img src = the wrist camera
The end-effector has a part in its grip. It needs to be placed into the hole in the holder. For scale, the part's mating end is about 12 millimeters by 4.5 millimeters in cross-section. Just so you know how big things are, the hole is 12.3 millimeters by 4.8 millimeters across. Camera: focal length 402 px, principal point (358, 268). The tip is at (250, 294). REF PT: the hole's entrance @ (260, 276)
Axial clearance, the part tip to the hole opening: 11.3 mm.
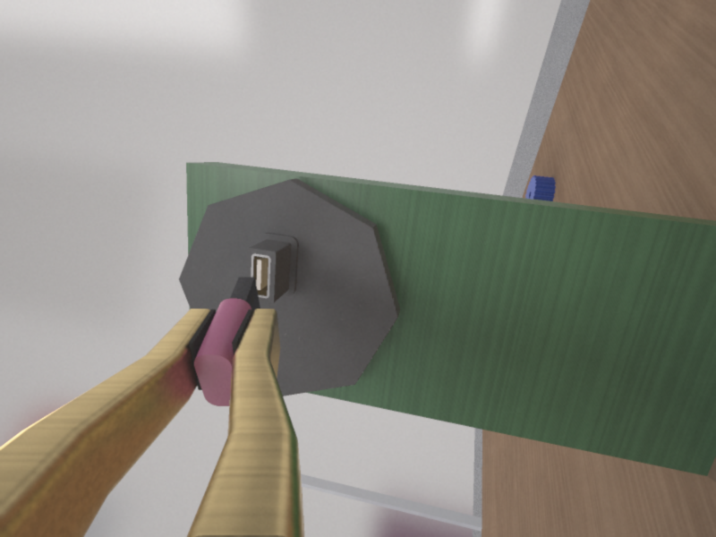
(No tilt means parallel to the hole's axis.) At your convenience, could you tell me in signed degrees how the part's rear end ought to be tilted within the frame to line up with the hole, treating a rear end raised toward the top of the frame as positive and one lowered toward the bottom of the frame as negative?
+18°
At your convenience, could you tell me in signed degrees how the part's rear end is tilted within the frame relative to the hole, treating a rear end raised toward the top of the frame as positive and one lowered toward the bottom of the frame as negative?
-18°
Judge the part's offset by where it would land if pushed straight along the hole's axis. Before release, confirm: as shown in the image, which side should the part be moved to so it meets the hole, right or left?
Left
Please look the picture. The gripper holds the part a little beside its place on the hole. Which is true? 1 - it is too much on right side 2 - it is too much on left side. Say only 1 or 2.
1
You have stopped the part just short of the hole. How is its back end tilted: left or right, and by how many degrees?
Right, 11°
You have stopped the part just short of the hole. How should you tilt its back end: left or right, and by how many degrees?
Left, 11°
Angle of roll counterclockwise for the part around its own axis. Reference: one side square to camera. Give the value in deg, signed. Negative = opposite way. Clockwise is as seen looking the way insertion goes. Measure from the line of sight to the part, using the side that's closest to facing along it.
24
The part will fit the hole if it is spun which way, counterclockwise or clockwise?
clockwise
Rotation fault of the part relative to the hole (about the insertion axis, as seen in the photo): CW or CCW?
CCW
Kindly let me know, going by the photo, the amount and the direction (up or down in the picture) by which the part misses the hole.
Down, 1.7 mm
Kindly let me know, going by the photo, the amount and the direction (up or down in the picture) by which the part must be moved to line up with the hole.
Up, 1.7 mm
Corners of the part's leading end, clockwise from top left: (238, 276), (255, 276), (261, 311), (245, 311)
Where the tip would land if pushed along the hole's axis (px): (266, 282)
